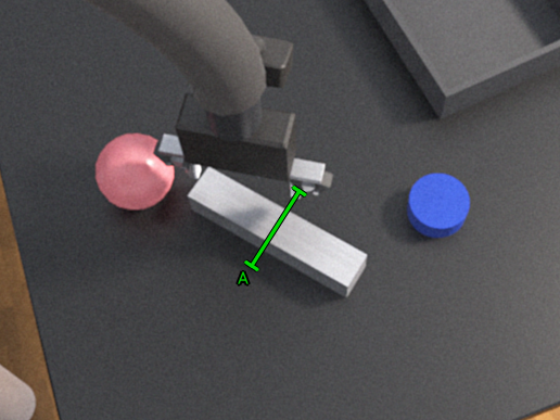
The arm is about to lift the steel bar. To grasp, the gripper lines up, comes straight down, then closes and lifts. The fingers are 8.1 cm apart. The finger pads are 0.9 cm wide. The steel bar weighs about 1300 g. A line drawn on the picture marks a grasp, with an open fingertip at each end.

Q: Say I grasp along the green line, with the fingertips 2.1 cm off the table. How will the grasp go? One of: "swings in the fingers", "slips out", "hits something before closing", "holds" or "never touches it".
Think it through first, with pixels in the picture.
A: Open fingertips: [251, 265] and [299, 191]
Way in: clear.
The fingers overlap it by 0.9 cm from their tips.
Width at the pads: 3.3 cm
Once gripped, the pads press on it head-on.
Weight: about 1300 g
Center of mass: [276, 231], 0.1 cm horizontally from the middle of where it's gripped
The pads can hold that.
Answer: holds
